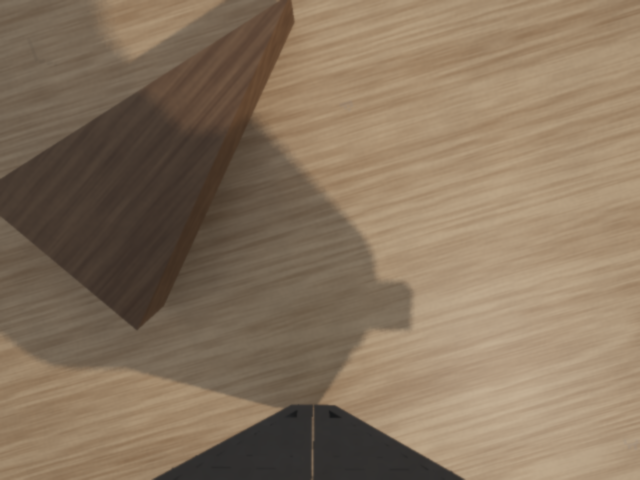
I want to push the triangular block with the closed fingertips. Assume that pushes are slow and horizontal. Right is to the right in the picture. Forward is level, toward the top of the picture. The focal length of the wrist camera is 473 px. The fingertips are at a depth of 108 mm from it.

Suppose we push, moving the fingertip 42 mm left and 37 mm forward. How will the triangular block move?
It slides, and turns clockwise by about 30° (seen from above).

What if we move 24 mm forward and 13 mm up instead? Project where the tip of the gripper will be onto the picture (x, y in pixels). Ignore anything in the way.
[312, 347]
